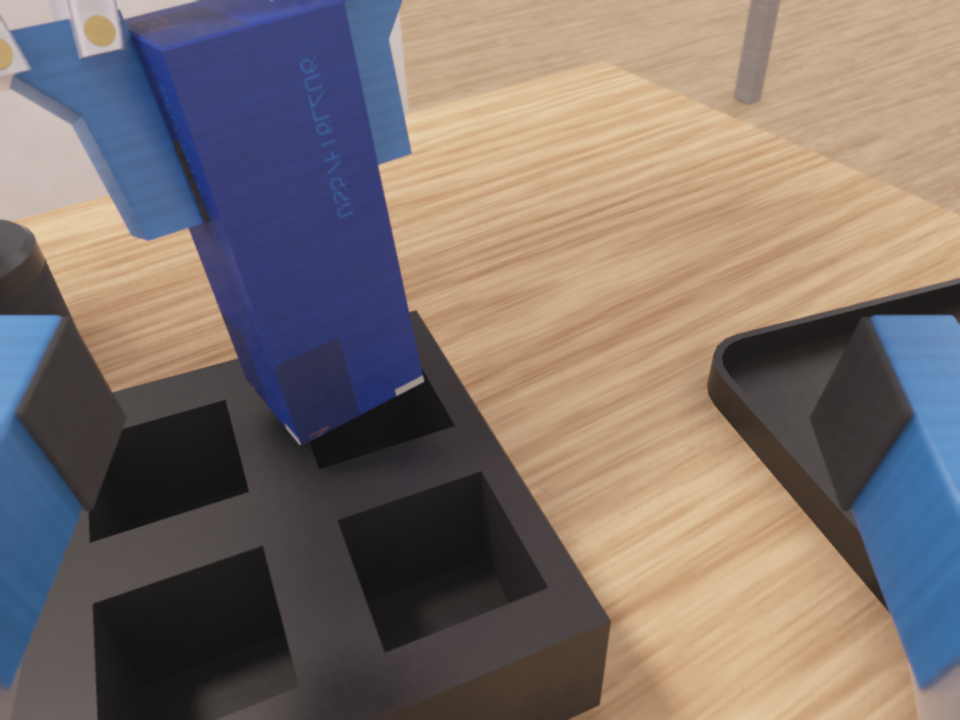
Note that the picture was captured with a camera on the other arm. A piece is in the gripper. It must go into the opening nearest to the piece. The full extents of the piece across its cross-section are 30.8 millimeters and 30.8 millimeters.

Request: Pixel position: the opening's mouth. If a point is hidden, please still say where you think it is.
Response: x=368, y=403
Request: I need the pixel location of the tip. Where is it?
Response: x=333, y=382
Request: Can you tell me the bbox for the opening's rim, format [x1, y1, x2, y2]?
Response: [287, 347, 455, 469]
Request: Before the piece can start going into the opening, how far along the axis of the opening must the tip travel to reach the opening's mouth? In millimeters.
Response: 8.1 mm
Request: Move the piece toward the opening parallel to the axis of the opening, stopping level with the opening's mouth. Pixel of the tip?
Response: x=338, y=408
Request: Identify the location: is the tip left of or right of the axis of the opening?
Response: Left
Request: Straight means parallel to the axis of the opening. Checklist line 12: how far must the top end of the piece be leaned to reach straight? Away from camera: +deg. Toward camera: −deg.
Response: -4°
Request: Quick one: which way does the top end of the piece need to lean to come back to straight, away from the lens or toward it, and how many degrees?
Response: Toward the lens, 4°
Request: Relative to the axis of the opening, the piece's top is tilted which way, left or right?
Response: Left
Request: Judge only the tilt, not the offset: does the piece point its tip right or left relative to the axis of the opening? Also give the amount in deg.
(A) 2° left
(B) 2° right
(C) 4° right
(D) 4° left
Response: C
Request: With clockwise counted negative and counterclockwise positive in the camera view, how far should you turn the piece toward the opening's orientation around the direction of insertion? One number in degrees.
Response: -13°
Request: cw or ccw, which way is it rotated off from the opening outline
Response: ccw
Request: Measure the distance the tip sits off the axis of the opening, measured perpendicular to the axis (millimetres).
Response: 7.1
